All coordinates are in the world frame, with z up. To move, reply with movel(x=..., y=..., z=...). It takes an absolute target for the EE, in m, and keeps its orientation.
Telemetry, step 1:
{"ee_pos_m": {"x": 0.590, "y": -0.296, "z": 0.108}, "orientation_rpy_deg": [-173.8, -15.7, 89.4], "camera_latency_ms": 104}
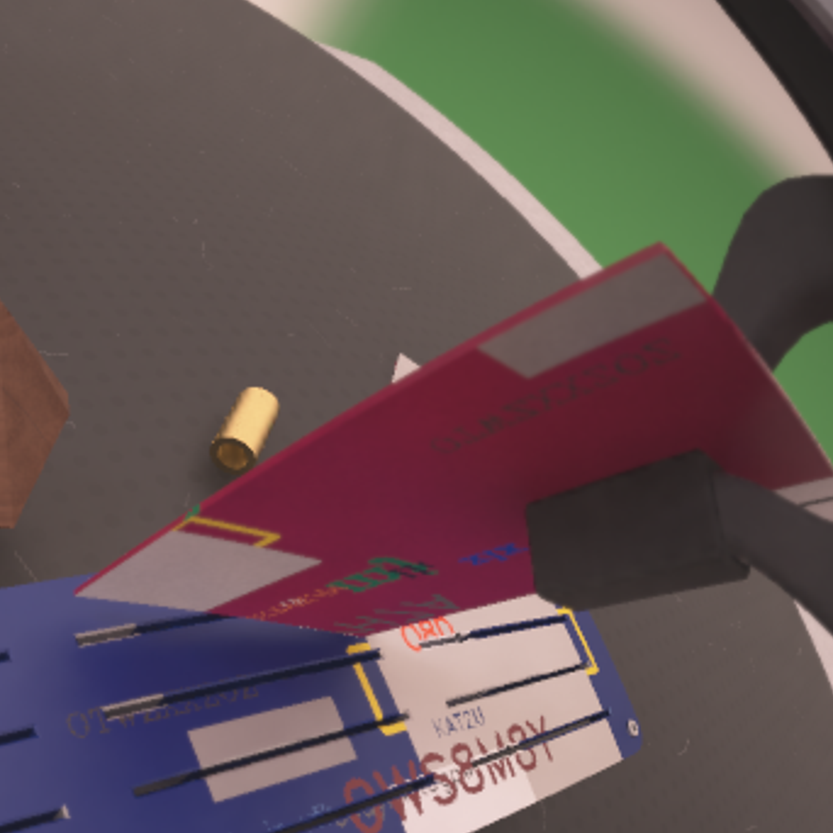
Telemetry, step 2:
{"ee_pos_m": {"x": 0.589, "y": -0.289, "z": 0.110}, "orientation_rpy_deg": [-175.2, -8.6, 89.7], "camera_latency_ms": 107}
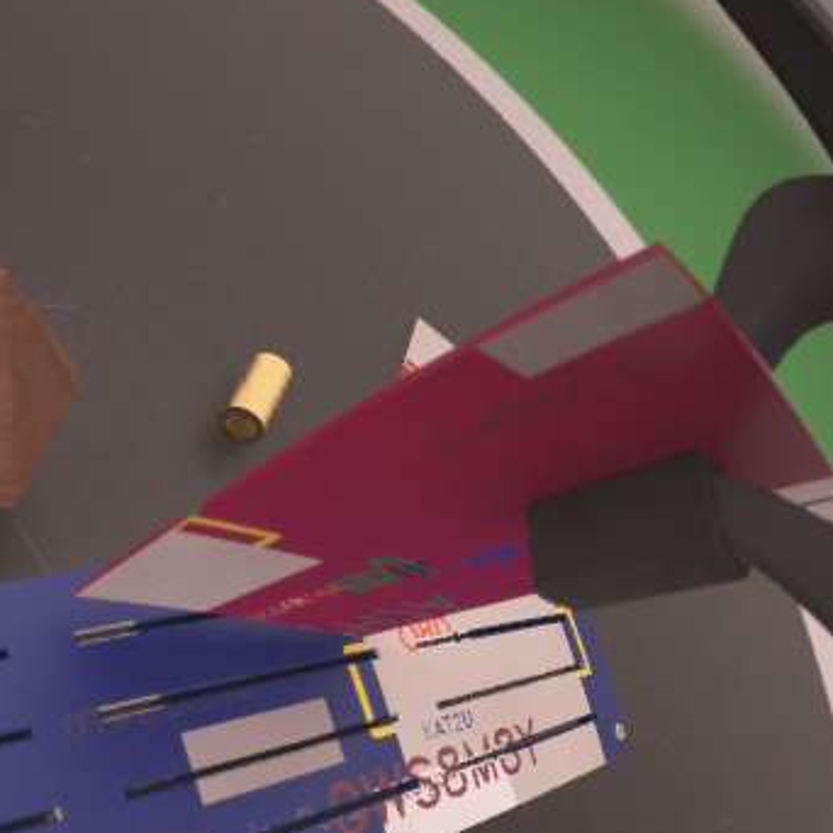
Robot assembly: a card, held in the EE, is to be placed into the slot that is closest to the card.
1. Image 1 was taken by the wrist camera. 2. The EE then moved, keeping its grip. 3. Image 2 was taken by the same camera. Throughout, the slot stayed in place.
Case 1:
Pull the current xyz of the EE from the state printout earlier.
{"x": 0.589, "y": -0.289, "z": 0.110}
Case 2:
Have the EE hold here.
movel(x=0.589, y=-0.289, z=0.110)
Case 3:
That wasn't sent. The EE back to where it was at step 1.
movel(x=0.590, y=-0.296, z=0.108)
